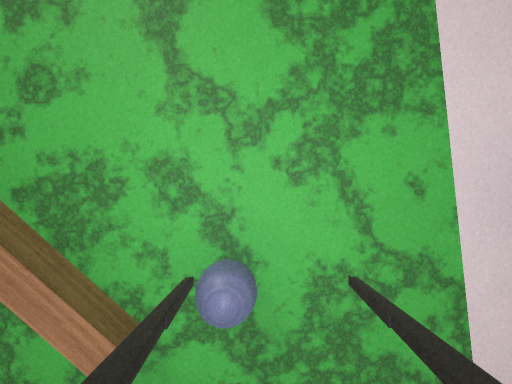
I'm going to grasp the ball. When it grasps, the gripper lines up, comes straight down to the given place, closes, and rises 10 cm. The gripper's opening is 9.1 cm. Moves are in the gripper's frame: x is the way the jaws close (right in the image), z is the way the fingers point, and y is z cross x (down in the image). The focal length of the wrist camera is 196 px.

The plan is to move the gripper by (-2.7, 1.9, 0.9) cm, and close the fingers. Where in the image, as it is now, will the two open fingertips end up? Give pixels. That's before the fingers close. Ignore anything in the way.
(155, 303) and (298, 302)

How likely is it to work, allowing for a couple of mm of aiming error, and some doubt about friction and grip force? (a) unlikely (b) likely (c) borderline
b
